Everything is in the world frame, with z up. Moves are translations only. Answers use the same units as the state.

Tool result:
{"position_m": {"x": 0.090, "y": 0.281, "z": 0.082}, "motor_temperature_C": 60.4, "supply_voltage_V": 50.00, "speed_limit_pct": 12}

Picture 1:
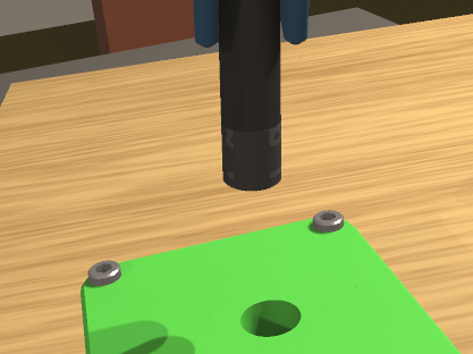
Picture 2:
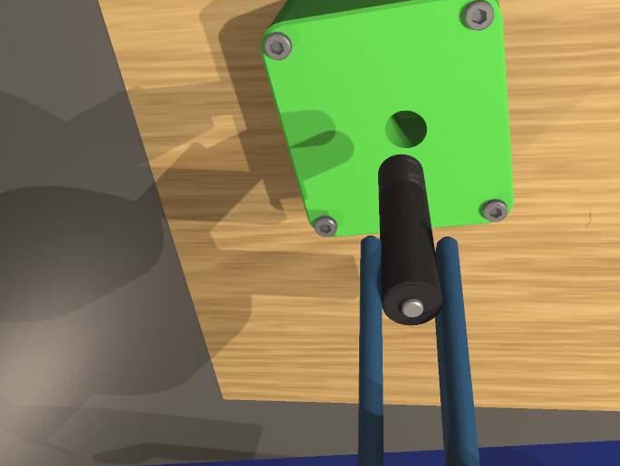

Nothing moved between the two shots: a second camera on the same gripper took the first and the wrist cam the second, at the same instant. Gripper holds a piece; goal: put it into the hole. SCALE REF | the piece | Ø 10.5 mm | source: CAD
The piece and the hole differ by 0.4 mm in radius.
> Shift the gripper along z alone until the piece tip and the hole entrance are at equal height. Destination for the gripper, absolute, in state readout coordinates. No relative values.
{"x": 0.090, "y": 0.281, "z": 0.055}

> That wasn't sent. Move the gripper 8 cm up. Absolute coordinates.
{"x": 0.090, "y": 0.281, "z": 0.162}

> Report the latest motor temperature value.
60.4 C
